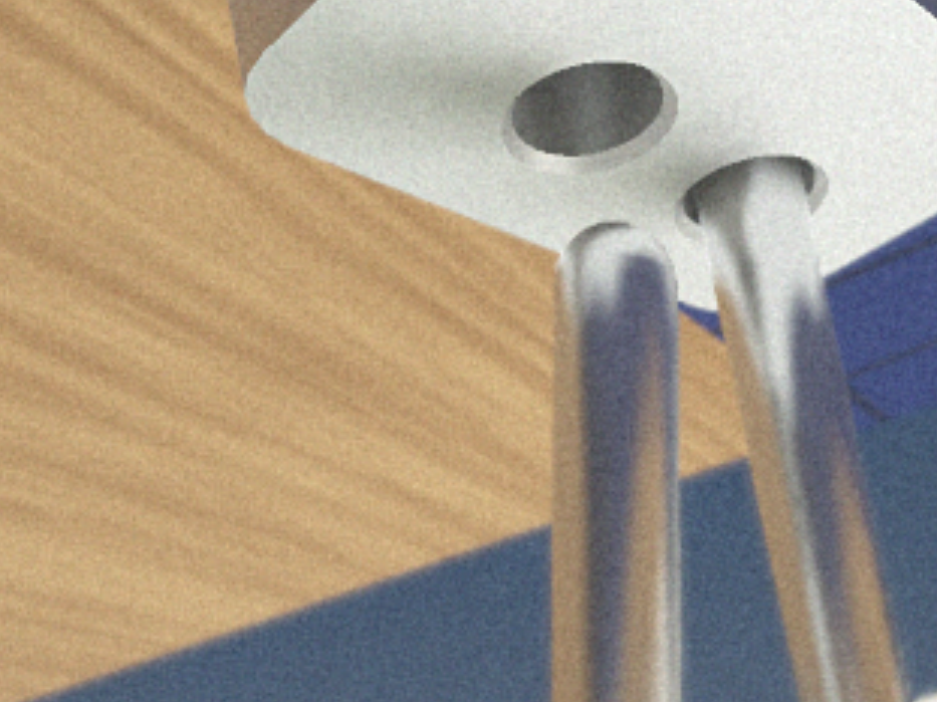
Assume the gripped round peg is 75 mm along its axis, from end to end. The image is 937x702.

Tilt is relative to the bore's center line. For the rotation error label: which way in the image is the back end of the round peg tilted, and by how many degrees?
Left, 11°
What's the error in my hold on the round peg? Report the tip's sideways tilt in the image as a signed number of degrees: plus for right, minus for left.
11°
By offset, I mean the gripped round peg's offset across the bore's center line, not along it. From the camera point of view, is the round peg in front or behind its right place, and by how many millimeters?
In front, 1 mm
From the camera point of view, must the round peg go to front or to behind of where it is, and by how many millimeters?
To behind, 1 mm
